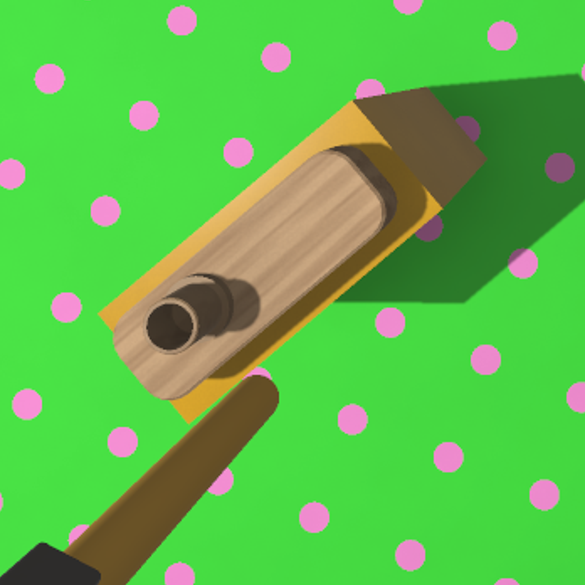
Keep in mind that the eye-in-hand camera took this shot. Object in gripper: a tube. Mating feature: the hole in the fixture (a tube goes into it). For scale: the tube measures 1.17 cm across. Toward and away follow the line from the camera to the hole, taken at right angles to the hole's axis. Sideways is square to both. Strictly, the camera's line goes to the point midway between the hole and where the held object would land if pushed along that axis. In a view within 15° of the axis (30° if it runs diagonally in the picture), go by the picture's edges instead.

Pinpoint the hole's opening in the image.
(169, 326)

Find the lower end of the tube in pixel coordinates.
(256, 397)

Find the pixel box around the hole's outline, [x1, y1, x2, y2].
[146, 303, 193, 350]

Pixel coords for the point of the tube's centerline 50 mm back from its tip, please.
(141, 519)

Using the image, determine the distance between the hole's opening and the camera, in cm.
24.3 cm

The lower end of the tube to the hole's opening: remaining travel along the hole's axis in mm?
10.7 mm

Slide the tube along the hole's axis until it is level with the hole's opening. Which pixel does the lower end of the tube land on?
(273, 379)

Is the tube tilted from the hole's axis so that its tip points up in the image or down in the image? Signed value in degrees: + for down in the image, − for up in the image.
0

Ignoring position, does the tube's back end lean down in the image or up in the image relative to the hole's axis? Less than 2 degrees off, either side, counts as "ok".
ok

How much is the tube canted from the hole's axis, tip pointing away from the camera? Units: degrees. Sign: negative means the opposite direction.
0

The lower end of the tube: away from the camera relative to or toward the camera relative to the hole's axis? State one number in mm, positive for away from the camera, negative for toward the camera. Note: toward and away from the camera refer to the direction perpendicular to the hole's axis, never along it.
-12.8
